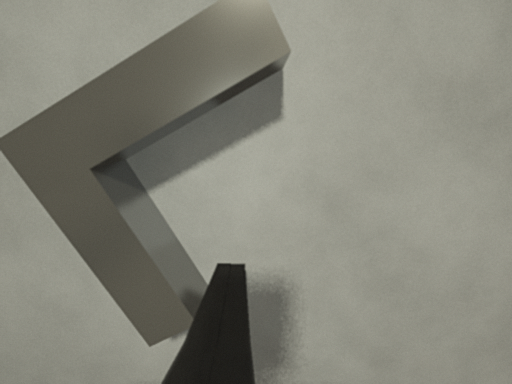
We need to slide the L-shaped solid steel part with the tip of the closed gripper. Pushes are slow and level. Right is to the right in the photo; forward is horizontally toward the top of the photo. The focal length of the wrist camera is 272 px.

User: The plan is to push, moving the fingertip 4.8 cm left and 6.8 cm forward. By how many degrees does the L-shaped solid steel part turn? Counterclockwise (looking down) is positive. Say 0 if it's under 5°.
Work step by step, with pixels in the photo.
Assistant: The push goes from [231, 271] to [101, 110].
In the photo, it goes mostly up.
The center of mass is at [145, 167].
The push's line passes through the center of mass.
Pushing up, through the center of mass, slides it with almost no turn.
Answer: 0

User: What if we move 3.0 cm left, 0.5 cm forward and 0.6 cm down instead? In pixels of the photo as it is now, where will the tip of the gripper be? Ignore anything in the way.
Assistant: [166, 254]

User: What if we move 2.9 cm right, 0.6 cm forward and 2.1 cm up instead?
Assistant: [306, 287]
